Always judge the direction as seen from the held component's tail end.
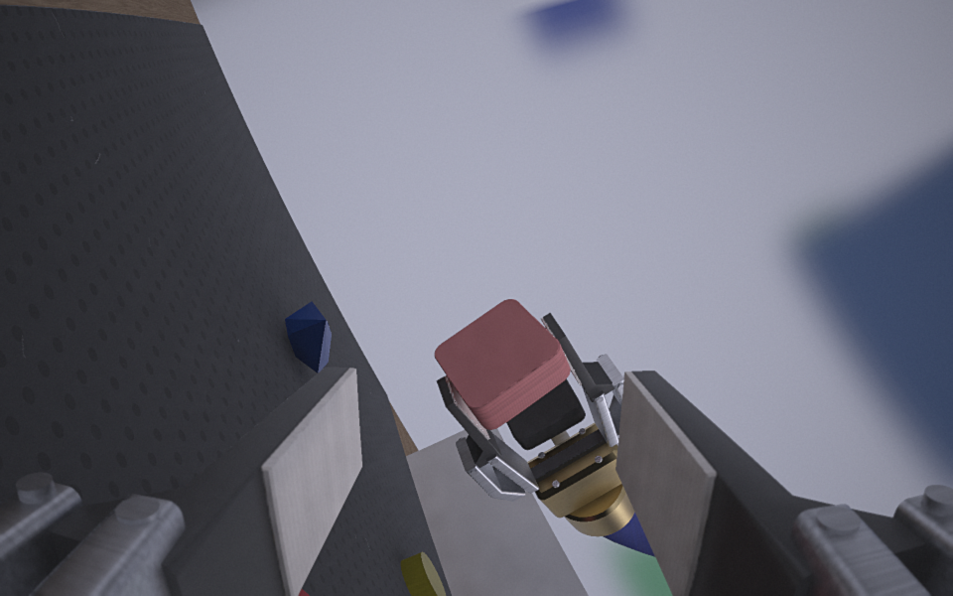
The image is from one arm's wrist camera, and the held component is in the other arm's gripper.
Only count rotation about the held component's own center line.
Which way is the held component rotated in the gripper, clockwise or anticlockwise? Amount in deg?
Clockwise, 10 degrees
